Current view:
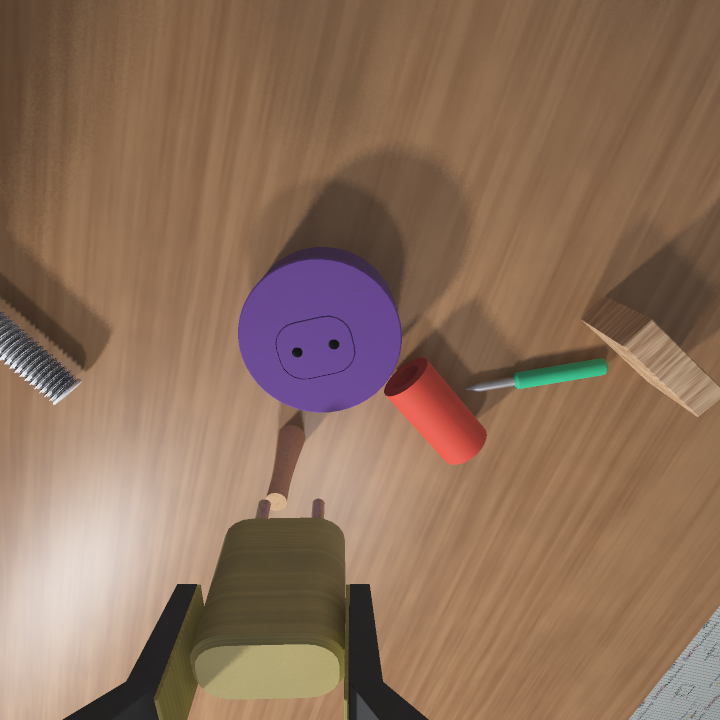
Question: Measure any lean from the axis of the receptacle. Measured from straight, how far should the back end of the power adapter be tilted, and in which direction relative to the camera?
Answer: 3°, toward the camera
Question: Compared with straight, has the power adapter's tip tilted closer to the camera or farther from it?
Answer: Closer to the camera.
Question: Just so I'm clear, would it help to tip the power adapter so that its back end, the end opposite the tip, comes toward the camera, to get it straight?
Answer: Yes
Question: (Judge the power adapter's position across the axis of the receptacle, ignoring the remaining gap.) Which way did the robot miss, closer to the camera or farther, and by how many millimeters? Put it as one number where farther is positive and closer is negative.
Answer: +26.9 mm
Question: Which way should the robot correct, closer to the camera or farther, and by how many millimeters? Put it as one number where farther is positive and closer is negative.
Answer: -26.9 mm
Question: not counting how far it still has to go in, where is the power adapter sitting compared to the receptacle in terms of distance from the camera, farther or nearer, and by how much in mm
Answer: farther, 26.9 mm
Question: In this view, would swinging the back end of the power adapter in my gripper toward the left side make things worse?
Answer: No
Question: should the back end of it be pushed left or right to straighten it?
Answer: left
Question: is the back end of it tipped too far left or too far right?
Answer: right
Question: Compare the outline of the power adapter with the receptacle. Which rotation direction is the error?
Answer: Clockwise
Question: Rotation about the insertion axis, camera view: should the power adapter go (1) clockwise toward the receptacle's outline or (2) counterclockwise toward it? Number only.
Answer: 2
